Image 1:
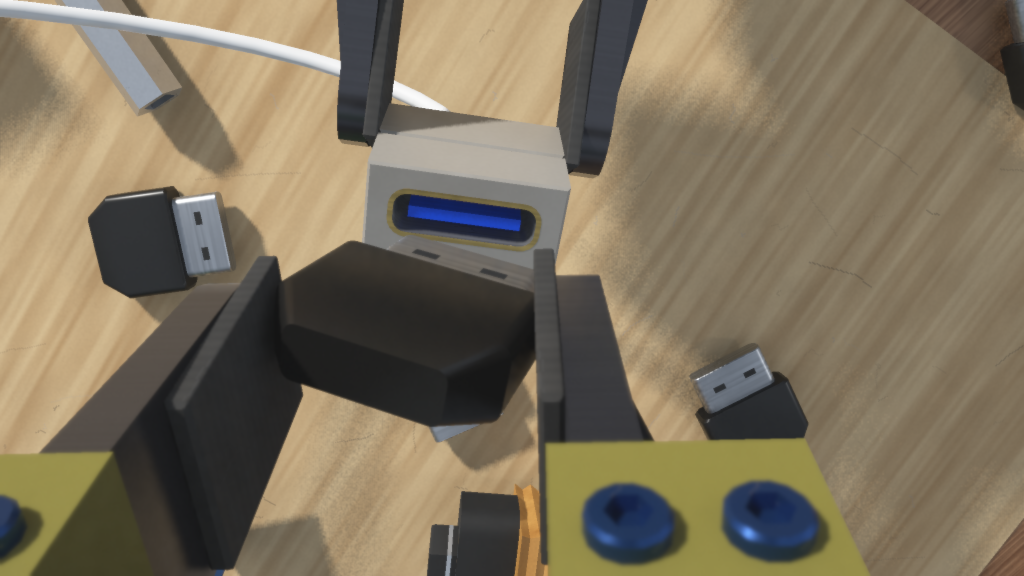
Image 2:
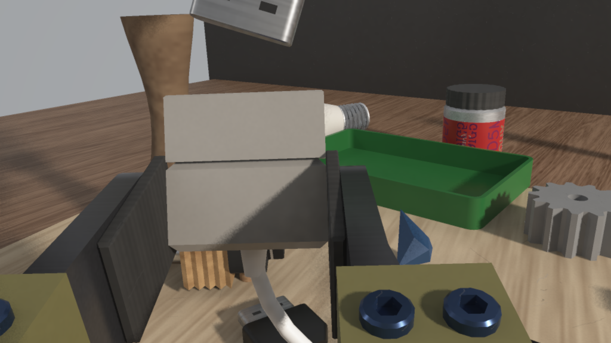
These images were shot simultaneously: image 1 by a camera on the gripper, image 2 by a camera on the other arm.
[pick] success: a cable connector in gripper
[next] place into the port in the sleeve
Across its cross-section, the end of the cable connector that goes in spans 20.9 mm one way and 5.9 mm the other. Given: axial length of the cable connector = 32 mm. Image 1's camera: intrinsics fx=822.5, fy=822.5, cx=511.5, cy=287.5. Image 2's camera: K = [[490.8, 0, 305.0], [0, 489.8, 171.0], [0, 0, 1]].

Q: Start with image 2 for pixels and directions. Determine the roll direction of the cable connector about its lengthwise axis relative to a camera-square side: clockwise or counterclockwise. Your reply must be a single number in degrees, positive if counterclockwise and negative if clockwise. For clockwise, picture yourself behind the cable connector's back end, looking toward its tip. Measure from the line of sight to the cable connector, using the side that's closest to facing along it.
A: -13.1
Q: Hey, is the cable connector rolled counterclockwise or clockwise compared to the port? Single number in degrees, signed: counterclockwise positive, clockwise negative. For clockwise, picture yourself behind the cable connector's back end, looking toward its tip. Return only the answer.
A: -0.8
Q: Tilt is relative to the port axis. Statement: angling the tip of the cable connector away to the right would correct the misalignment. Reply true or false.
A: true
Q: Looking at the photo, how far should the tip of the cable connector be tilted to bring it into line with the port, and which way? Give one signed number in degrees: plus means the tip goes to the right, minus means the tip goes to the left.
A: 17.5°
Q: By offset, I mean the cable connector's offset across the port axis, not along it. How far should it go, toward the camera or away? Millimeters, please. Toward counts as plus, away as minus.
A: +1.3 mm
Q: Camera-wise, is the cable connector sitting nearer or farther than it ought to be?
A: farther
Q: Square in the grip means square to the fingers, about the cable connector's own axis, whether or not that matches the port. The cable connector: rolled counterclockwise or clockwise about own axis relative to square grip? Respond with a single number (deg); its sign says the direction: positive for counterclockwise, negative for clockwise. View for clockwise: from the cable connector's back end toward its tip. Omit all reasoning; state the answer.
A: -12.8
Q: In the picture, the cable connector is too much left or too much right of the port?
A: Too much left
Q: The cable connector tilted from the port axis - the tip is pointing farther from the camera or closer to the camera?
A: Farther
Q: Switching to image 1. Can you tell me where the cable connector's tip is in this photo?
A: x=470, y=271
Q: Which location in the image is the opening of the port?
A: x=464, y=220
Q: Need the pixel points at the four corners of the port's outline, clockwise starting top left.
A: x=394, y=191, x=538, y=211, x=531, y=248, x=390, y=229
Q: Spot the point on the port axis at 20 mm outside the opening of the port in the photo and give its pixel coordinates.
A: x=458, y=287
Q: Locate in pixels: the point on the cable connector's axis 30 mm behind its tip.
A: x=372, y=364
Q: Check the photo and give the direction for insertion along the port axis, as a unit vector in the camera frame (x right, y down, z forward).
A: [-0.02, -0.49, 0.87]
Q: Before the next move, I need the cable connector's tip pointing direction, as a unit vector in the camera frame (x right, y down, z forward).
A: [0.28, -0.33, 0.90]
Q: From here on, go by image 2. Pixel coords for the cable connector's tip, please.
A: x=240, y=31
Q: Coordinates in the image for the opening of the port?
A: x=248, y=97
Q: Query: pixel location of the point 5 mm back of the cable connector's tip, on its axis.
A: x=247, y=6
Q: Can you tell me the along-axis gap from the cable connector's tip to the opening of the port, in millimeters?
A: 13.5 mm
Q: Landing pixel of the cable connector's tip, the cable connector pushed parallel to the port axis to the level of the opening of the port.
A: x=242, y=98
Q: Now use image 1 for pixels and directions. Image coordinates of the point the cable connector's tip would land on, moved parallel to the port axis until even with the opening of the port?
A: x=472, y=228
